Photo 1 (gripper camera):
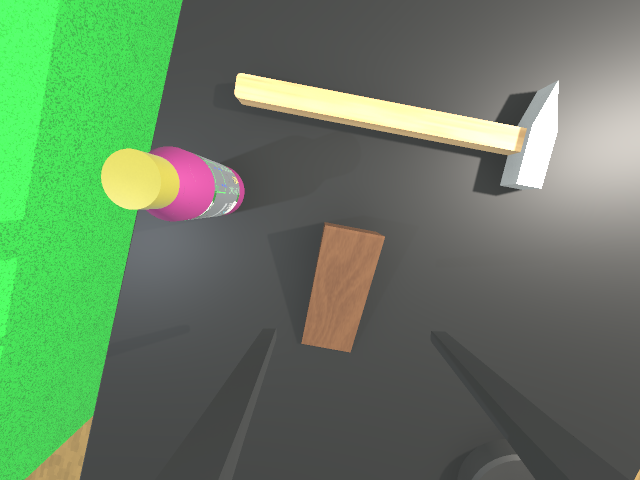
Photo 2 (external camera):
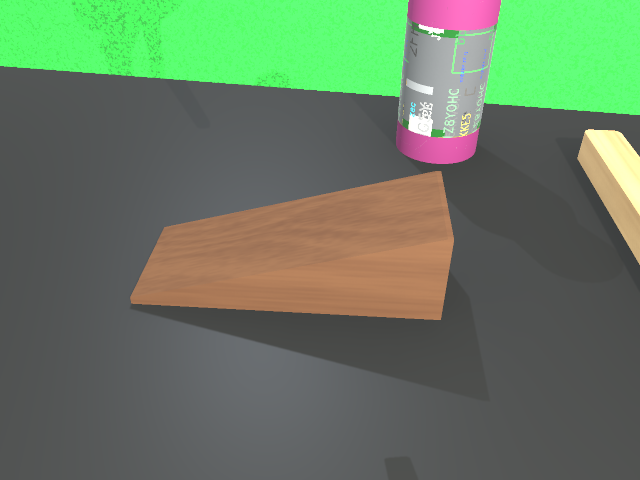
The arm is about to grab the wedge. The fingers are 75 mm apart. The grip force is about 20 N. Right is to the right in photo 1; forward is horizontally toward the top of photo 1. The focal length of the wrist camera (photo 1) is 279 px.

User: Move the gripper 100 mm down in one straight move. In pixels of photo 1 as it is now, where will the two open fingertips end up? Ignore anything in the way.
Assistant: (295, 278) and (384, 279)

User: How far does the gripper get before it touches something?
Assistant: All the way

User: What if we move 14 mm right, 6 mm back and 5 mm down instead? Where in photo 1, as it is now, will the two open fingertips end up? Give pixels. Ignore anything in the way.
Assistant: (305, 339) and (453, 342)

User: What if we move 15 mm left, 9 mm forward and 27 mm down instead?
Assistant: (256, 295) and (386, 298)

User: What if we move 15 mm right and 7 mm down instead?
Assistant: (308, 326) and (454, 328)

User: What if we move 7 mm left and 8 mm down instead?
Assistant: (265, 325) and (411, 328)
